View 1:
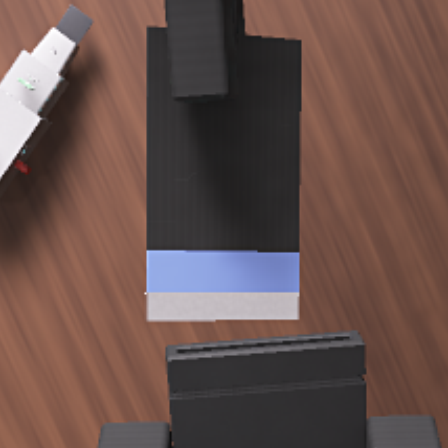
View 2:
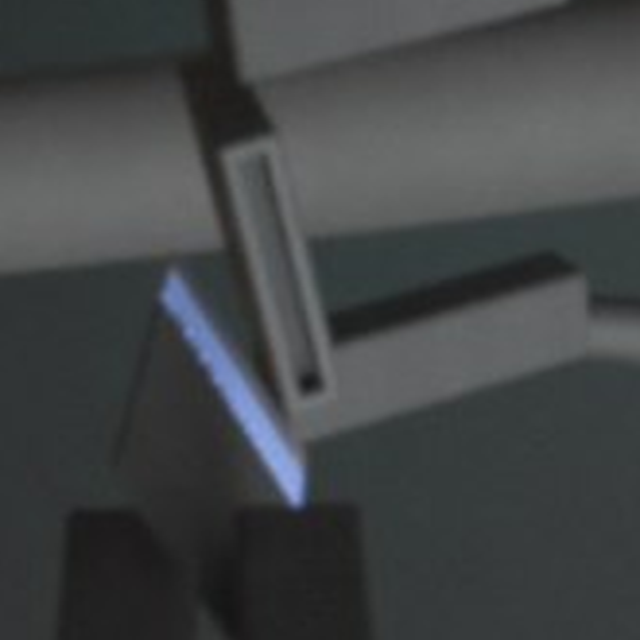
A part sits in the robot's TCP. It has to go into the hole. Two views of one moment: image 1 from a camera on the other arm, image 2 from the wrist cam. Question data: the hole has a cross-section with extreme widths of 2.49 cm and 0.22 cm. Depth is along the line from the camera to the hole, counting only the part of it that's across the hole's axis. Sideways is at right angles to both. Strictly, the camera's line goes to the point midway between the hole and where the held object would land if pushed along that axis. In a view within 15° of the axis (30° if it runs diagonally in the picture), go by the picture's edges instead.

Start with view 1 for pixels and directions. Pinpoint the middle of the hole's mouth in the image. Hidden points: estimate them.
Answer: (264, 343)

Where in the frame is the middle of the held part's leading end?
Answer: (224, 319)

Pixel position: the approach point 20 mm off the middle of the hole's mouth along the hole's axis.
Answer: (258, 205)

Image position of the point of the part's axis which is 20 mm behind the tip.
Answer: (225, 182)

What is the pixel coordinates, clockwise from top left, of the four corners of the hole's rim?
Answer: (177, 347), (348, 334), (351, 338), (178, 352)

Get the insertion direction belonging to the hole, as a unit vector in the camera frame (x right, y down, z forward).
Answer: [0.04, 0.94, 0.35]

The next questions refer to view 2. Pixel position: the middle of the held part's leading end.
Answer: (238, 356)

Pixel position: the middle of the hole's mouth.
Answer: (283, 279)

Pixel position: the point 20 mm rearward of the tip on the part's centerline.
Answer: (219, 458)

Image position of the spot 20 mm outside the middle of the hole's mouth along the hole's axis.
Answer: (331, 377)

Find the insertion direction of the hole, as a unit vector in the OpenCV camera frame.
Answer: [-0.21, -0.48, 0.85]

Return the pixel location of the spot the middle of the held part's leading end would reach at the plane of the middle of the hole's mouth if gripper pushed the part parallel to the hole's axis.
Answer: (234, 347)

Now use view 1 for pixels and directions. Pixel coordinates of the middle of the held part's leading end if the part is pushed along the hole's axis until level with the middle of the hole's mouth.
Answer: (224, 332)

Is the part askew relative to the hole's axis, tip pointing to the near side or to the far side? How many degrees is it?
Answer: 15° to the near side

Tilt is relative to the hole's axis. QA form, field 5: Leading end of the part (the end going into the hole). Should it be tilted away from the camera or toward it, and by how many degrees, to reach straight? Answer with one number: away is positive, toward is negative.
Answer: 15°

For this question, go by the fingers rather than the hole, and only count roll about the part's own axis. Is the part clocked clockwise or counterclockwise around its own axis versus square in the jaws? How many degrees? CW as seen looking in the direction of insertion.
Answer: 29° counterclockwise

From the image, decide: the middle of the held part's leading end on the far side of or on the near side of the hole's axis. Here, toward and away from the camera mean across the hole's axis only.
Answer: far side

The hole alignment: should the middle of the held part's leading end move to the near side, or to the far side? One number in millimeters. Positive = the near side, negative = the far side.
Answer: 5.6

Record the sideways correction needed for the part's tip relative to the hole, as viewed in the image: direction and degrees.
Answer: Right, 4°

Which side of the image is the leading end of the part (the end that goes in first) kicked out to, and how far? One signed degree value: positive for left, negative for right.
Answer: 4°

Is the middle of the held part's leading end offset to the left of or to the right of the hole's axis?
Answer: left

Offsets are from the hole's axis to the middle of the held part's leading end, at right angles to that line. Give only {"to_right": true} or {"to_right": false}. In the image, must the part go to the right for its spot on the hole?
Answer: {"to_right": true}

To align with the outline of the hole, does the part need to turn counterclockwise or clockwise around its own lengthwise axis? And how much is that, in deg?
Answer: 16° clockwise

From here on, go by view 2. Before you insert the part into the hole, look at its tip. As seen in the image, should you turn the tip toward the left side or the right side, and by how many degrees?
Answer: The left side, 14 degrees

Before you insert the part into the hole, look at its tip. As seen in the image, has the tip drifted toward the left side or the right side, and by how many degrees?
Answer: The right side, 14 degrees
